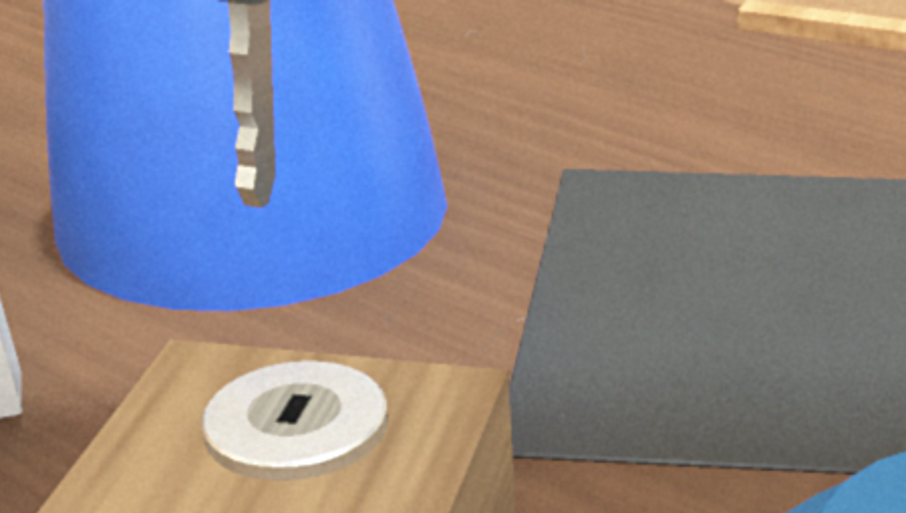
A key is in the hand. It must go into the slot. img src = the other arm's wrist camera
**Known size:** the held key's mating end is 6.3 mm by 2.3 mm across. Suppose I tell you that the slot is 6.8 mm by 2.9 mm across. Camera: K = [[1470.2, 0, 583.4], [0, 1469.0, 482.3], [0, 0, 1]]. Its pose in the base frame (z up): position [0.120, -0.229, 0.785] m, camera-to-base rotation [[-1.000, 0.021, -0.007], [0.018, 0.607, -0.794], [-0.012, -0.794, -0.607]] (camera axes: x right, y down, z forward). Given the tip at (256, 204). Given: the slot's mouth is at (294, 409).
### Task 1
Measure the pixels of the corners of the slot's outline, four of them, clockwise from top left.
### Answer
(292, 393), (313, 395), (295, 425), (274, 422)
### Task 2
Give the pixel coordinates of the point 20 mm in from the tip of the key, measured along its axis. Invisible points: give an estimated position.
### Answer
(250, 36)
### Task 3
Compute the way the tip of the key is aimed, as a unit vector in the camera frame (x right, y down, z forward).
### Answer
[-0.07, 0.88, 0.47]
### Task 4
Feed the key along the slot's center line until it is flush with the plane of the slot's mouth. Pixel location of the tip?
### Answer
(287, 396)
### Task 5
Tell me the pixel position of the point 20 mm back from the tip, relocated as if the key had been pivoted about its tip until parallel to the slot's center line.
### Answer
(230, 44)
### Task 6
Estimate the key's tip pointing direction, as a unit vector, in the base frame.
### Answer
[0.08, 0.16, -0.98]
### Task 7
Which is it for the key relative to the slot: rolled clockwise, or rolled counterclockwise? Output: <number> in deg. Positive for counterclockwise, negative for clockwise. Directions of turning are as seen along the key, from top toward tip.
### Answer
-5
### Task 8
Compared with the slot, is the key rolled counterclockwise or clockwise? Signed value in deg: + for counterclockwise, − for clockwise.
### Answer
-5
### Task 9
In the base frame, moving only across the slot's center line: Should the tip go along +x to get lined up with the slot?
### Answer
no
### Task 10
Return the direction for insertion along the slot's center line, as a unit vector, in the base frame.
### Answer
[0.00, 0.00, -1.00]
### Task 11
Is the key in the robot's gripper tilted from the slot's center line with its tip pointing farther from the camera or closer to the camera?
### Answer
closer
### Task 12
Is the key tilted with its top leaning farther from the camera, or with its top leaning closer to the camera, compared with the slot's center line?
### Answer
farther
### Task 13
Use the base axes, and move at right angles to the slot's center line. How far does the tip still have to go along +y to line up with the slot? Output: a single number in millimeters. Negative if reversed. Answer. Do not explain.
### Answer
3.1
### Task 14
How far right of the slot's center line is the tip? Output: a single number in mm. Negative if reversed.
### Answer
-0.6
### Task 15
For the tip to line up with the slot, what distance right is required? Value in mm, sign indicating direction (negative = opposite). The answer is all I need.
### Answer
0.6
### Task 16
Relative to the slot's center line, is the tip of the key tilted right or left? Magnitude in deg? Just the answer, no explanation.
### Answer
left, 7°
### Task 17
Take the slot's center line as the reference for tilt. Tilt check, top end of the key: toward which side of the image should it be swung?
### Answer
Left
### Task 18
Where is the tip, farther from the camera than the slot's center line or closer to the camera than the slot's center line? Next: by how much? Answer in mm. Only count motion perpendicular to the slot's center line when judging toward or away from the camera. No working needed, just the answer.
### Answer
farther, 3.3 mm
